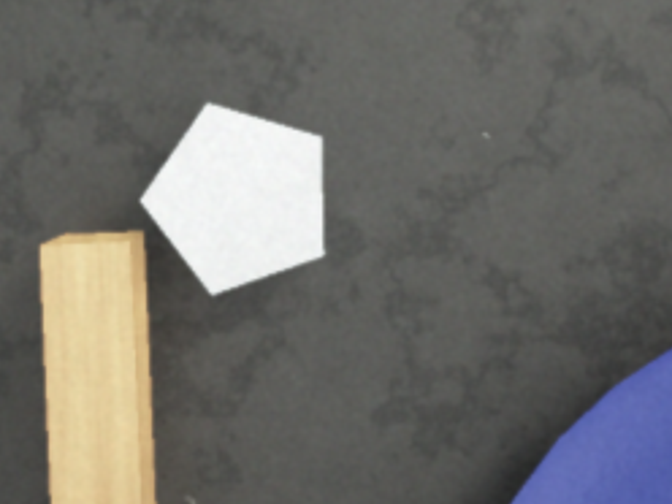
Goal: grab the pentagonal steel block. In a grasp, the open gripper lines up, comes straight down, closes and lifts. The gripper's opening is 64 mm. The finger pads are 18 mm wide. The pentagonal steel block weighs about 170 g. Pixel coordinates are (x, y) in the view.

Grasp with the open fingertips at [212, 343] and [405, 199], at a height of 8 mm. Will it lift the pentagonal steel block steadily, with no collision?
No
